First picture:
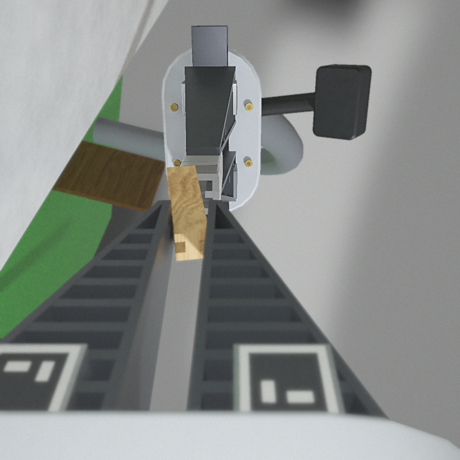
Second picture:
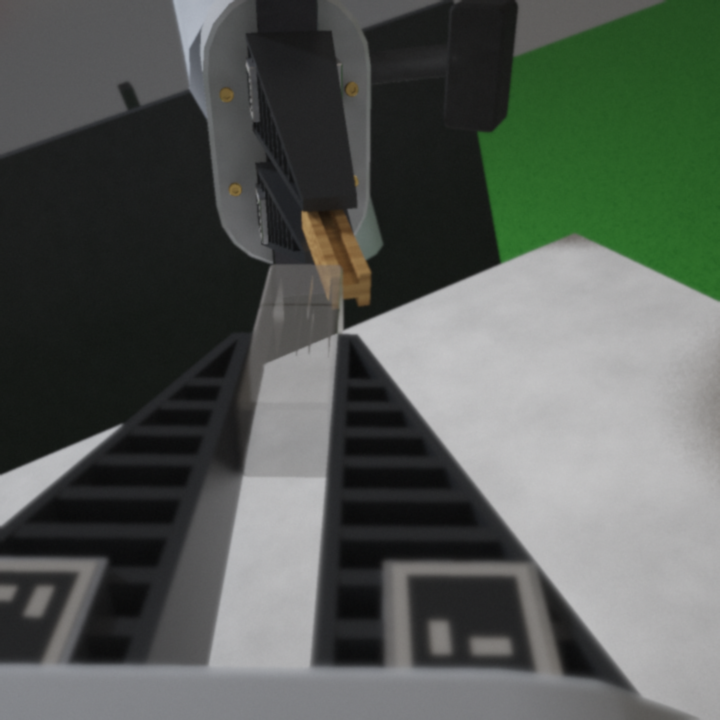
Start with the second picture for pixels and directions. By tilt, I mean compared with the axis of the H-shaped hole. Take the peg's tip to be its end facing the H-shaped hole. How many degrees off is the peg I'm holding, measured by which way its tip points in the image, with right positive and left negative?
16°
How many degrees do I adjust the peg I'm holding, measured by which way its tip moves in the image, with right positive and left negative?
-16°
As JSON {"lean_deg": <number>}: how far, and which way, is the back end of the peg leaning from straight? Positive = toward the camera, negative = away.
{"lean_deg": 9}
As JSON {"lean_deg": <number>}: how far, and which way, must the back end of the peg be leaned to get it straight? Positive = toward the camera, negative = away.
{"lean_deg": -9}
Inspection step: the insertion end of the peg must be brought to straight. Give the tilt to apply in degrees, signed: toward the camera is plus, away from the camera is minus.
9°
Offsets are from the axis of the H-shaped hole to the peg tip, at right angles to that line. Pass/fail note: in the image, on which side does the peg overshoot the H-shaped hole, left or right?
Right
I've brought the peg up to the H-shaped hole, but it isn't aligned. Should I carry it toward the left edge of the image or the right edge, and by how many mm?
The left edge, 10.1 mm
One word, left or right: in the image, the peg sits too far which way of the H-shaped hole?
right
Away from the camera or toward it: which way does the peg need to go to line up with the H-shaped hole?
toward
